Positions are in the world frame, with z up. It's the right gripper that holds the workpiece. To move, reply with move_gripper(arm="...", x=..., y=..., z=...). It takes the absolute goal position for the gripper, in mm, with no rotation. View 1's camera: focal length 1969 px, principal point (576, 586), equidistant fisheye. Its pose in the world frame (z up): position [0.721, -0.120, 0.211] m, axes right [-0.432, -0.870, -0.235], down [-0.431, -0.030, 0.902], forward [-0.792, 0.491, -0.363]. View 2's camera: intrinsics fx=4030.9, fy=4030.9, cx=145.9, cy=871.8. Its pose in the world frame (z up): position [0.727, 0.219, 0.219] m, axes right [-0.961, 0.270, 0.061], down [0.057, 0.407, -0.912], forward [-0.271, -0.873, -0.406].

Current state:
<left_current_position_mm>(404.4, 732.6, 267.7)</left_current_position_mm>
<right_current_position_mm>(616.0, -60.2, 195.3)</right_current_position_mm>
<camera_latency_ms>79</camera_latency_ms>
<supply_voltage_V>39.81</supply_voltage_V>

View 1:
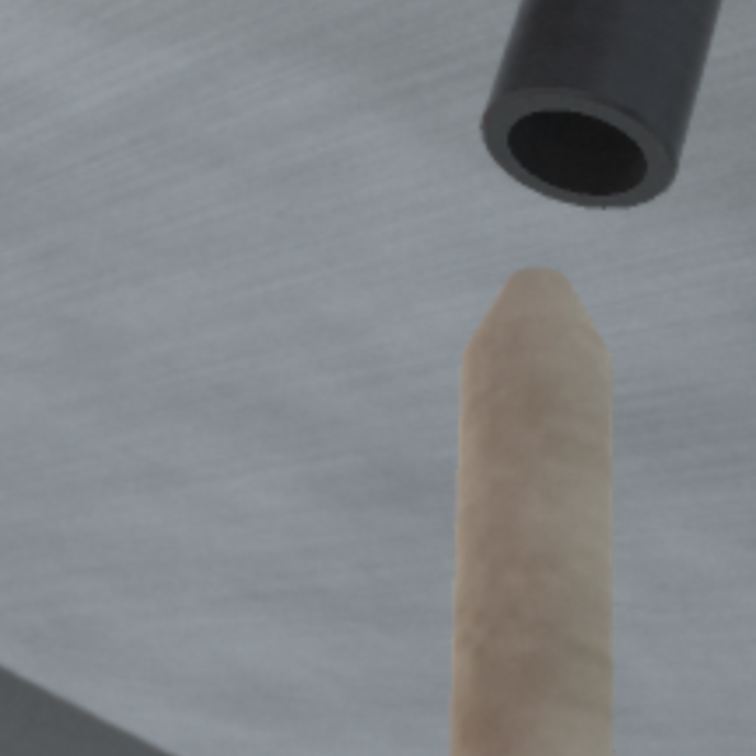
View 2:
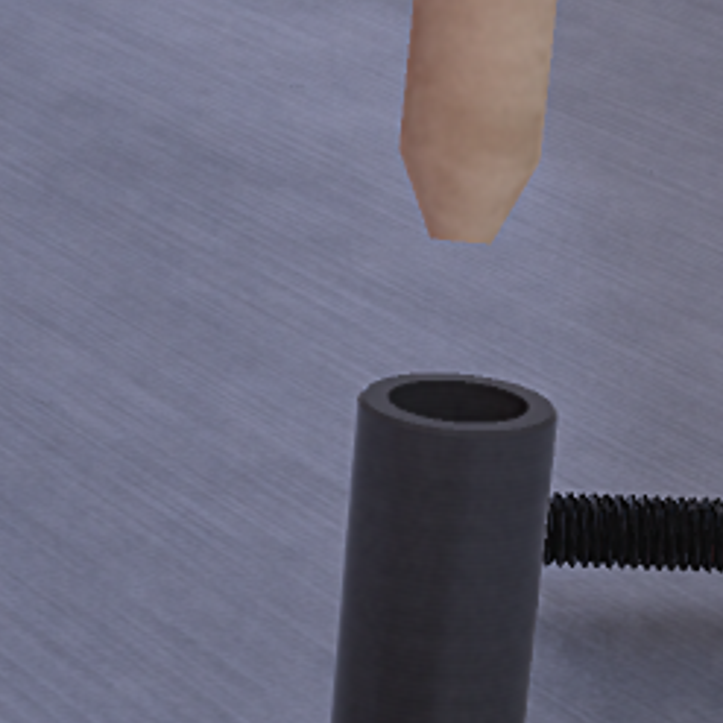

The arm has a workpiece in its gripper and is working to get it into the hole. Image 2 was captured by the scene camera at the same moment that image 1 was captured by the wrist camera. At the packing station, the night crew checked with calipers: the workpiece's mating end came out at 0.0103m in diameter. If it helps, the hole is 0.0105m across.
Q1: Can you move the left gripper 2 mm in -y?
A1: move_gripper(arm="left", x=404.4, y=730.6, z=267.7)
